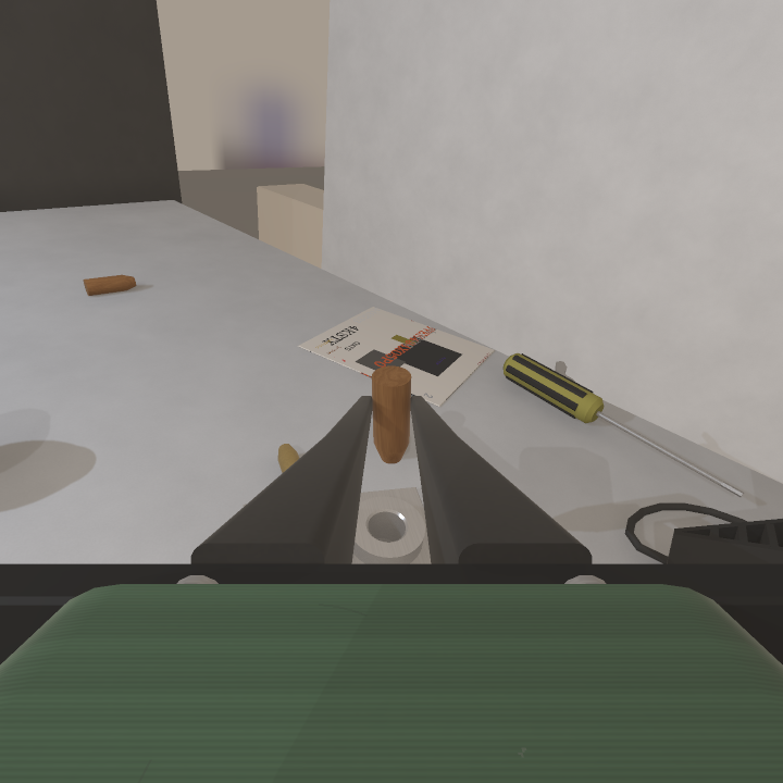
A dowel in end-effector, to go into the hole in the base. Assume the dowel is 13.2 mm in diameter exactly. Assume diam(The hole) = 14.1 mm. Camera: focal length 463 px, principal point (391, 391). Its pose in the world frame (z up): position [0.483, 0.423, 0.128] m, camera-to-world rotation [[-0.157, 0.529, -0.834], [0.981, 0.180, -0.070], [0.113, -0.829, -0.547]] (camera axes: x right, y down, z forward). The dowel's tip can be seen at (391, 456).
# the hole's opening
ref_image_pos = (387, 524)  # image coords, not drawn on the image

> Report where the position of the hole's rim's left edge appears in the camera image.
(368, 521)
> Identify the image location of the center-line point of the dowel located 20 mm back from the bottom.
(391, 413)
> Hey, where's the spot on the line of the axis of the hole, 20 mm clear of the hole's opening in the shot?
(393, 486)
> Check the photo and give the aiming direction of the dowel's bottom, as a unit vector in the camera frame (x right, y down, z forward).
[0.00, 0.83, 0.56]
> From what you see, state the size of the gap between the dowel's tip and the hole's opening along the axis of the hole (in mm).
20.6 mm
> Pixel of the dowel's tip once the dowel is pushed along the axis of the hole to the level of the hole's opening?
(385, 495)
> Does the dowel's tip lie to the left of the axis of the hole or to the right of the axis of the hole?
left
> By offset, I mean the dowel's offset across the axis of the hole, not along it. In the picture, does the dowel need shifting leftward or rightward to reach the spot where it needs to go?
It needs shifting rightward.
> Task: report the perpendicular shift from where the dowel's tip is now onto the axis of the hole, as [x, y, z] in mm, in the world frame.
[14.3, 3.0, 0.0]
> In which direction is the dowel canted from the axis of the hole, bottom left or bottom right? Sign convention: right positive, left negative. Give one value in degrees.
6.4
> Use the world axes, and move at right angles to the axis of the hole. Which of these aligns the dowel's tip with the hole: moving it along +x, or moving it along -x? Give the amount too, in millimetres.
+x, 14.3 mm
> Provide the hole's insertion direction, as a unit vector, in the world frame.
[0.00, 0.00, -1.00]
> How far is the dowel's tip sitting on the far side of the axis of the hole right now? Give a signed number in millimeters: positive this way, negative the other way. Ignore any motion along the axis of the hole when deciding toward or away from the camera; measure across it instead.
14.4
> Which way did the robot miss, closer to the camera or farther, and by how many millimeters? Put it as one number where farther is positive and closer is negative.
+14.4 mm
